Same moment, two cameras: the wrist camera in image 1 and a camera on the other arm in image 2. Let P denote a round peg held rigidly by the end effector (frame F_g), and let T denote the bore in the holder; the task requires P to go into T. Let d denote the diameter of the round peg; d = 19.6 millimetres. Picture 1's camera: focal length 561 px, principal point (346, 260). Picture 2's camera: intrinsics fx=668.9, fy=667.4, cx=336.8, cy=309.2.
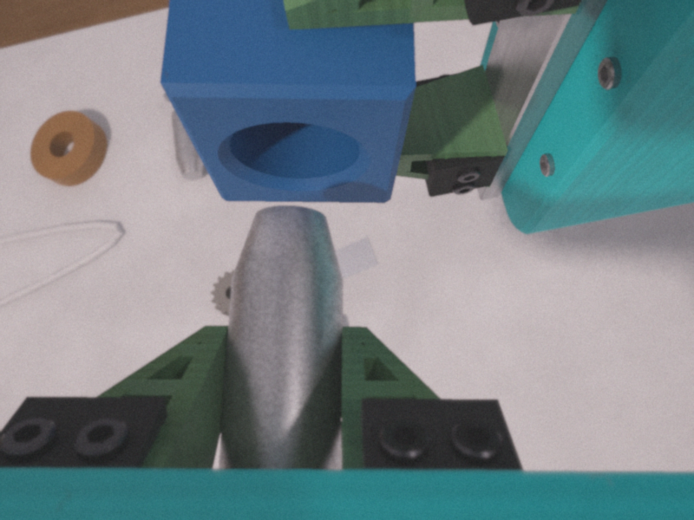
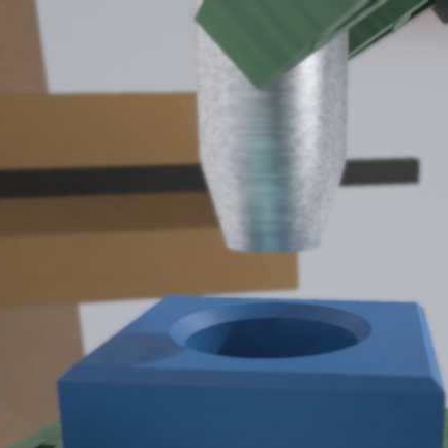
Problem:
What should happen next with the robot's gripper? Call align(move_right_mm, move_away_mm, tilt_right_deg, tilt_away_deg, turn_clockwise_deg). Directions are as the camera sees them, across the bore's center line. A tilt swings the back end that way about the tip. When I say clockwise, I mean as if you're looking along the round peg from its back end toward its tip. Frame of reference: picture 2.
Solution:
align(-0.5, -0.2, 0, 0, 0)
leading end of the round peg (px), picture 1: (290, 218)
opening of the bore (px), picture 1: (294, 161)
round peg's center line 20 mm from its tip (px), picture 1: (286, 326)
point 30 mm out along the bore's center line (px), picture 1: (288, 317)
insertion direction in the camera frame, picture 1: [0.01, -0.96, 0.28]
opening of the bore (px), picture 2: (272, 326)
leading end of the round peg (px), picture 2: (274, 244)
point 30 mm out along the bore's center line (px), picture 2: (269, 108)
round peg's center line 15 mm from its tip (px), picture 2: (273, 133)
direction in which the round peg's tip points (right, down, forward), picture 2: [-0.01, 0.97, 0.25]
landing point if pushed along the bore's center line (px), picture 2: (275, 326)
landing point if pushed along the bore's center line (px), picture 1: (293, 159)
